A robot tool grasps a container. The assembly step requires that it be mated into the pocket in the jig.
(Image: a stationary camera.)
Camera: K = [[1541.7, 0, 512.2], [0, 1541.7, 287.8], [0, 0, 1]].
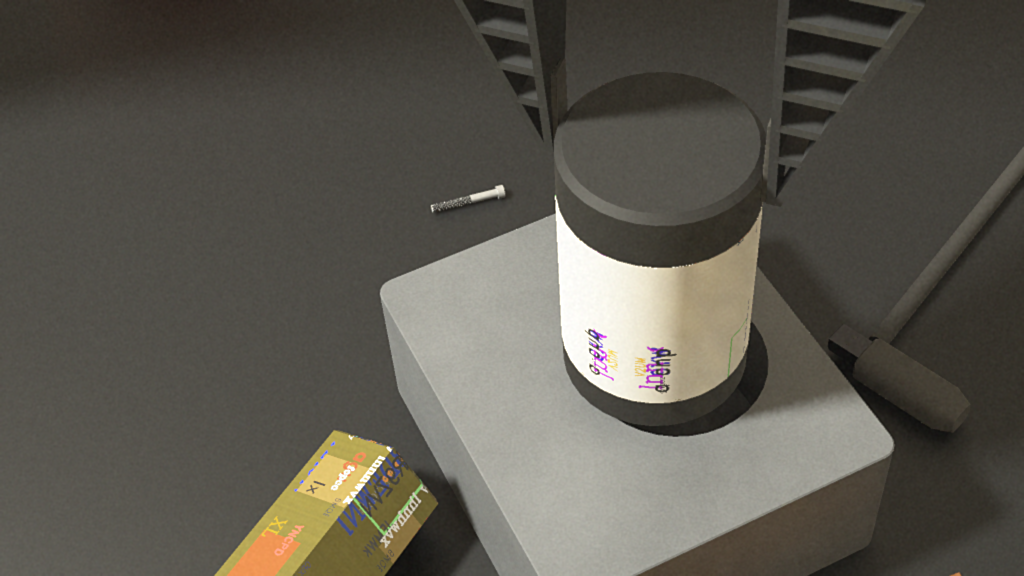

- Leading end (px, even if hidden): (654, 354)
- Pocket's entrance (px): (674, 359)
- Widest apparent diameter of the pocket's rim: 186 px
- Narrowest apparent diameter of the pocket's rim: 148 px
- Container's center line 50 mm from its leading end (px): (657, 239)
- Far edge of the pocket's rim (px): (677, 287)
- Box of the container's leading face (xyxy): [570, 289, 738, 423]
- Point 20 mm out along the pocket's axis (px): (676, 316)
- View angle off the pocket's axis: 36.6°
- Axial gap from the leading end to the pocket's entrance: 2.0 mm
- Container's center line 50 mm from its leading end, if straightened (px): (657, 239)
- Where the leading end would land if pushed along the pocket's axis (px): (654, 358)
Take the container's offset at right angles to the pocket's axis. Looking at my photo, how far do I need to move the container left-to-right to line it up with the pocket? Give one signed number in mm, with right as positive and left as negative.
+5.9 mm
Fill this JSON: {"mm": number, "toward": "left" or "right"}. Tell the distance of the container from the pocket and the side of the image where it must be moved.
{"mm": 5.9, "toward": "right"}
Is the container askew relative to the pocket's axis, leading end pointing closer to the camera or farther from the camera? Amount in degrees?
0.0°
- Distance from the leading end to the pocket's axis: 5.9 mm
